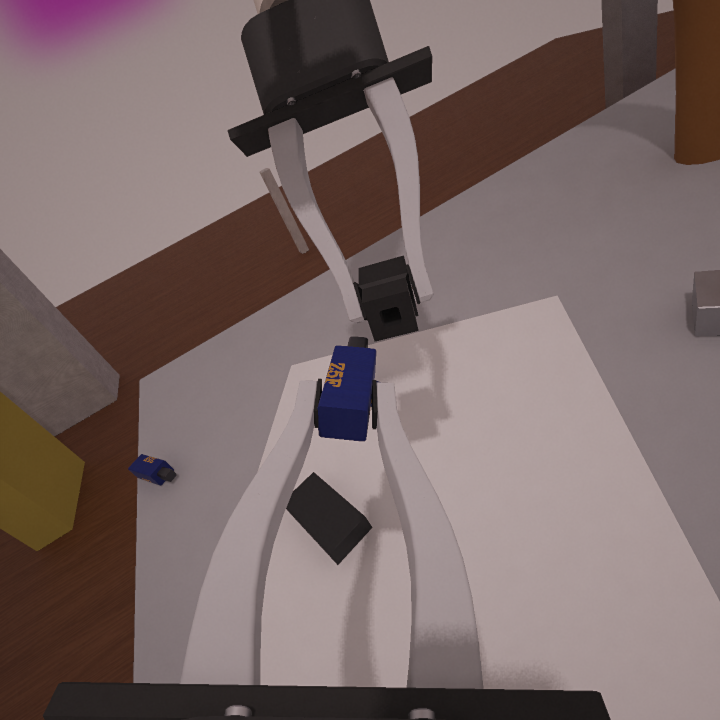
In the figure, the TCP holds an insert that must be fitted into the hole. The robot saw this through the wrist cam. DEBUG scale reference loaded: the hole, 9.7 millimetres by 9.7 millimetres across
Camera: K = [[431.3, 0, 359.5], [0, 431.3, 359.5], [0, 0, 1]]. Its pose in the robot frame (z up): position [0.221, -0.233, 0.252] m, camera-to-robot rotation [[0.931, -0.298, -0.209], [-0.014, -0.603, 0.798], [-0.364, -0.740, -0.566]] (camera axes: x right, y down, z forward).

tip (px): [358, 344]
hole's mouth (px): [390, 317]
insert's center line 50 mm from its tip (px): [343, 416]
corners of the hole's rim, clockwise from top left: [378, 311], [398, 306], [402, 323], [383, 327]
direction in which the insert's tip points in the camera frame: [0.11, -0.59, 0.80]
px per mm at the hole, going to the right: 2.1
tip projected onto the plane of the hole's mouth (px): [358, 333]
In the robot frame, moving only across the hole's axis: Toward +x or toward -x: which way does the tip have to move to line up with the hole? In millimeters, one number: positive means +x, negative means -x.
+18
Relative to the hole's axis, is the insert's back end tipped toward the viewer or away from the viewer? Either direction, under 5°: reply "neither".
neither
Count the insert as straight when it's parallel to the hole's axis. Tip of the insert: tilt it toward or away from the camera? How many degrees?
Away, 2°
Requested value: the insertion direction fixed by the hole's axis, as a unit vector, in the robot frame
[0.00, 1.00, -0.05]
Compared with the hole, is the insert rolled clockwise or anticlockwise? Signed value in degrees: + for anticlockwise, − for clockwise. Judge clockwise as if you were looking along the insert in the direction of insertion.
-18
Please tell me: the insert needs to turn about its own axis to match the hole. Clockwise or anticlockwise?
anticlockwise
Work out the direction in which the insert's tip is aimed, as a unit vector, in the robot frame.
[0.11, 0.99, -0.06]
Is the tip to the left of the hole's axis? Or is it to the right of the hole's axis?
left
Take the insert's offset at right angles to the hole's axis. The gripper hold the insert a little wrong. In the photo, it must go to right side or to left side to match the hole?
Right side
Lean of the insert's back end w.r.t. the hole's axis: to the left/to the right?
left
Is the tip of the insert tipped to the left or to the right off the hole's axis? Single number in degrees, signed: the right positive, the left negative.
+6
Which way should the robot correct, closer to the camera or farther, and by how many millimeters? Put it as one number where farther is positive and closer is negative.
-8 mm
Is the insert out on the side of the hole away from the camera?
Yes
